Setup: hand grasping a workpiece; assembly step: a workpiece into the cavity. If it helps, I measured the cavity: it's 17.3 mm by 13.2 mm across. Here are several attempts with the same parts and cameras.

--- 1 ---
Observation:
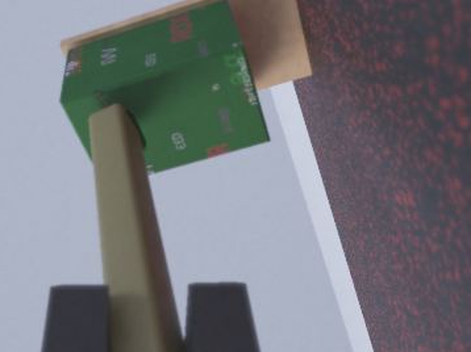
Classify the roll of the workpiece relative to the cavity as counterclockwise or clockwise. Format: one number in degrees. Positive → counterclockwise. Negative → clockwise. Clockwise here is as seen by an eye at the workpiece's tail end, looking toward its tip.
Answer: 6
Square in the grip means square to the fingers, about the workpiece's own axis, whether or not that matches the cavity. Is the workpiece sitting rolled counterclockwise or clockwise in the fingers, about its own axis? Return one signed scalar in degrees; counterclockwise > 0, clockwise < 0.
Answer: 26
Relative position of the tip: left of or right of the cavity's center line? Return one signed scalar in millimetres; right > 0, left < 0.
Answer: -2.5
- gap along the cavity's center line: 5.1 mm

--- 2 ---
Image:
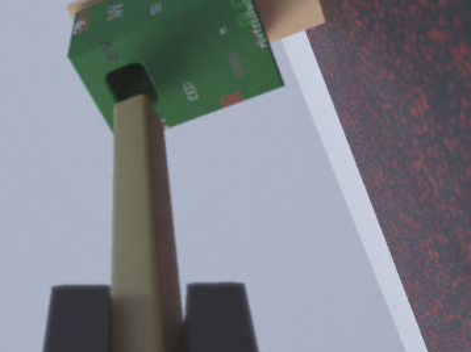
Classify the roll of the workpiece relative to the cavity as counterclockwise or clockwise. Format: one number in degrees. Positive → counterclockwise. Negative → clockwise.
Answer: 0
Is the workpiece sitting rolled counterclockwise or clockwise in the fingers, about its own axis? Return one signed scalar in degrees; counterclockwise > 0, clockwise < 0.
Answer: 24
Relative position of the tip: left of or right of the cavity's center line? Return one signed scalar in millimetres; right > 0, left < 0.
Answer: 1.9
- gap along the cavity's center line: 11.4 mm

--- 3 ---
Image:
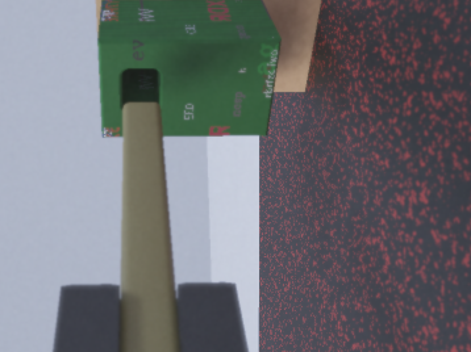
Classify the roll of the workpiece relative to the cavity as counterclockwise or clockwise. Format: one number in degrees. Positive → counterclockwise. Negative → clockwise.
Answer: 0
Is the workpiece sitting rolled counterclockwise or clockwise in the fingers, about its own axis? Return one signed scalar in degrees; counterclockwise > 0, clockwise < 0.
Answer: 0
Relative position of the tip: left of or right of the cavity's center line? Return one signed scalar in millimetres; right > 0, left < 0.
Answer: 0.0
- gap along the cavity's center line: 18.3 mm

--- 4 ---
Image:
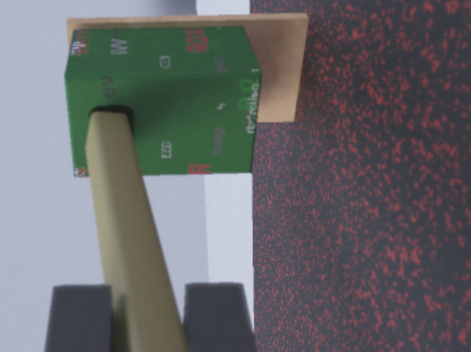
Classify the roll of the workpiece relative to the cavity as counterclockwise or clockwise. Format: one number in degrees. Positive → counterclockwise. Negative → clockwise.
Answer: -12
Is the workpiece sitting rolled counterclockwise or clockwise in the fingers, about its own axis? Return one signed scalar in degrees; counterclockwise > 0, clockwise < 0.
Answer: -11
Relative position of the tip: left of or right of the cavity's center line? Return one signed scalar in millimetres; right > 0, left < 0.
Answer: -2.2
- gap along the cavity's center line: 1.6 mm

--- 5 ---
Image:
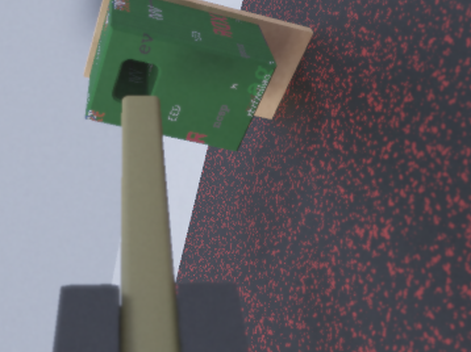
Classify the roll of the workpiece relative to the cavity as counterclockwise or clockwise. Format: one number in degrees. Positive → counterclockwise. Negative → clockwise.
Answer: 15
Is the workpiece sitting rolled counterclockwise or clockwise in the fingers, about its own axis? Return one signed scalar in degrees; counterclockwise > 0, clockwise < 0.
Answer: -1
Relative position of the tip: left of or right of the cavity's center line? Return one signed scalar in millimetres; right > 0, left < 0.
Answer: 1.3
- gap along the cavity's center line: 25.3 mm

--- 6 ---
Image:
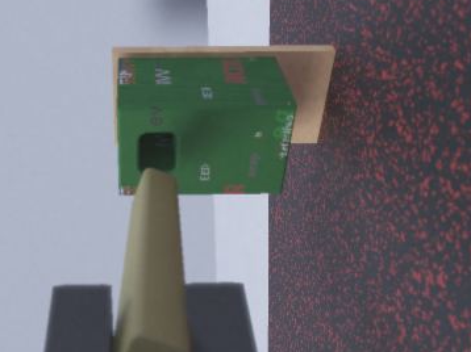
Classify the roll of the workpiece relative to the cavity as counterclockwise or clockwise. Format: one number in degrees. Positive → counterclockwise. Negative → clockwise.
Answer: -20
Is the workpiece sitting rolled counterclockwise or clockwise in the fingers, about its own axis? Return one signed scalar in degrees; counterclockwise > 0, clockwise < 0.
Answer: -20
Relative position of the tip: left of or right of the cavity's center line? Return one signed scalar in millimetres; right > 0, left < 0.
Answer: -2.1
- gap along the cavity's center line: 14.4 mm

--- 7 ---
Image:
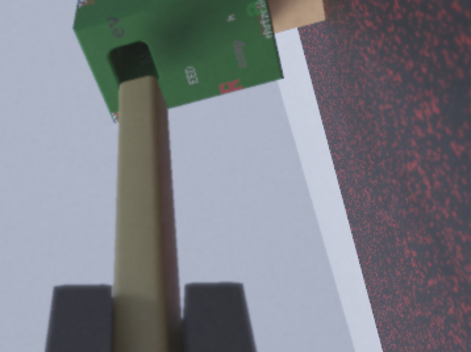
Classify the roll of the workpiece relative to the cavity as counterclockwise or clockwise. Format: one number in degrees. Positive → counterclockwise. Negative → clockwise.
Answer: 0
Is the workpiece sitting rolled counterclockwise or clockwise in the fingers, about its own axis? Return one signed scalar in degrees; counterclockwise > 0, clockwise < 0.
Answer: 18
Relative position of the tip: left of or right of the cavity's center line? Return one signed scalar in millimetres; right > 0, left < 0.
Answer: 2.8
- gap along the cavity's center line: 15.5 mm

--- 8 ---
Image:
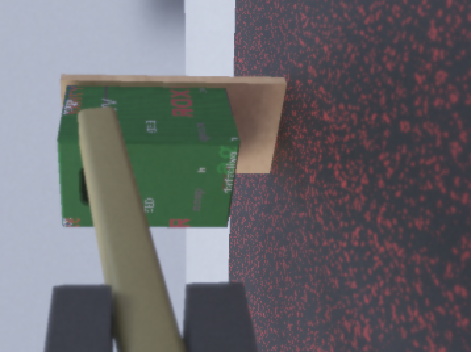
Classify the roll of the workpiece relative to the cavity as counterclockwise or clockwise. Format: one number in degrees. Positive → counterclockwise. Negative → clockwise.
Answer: 1
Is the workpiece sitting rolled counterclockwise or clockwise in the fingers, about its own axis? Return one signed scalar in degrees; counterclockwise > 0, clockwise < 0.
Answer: -1
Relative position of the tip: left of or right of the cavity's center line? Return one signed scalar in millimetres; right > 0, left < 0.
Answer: -2.4
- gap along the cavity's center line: 2.6 mm
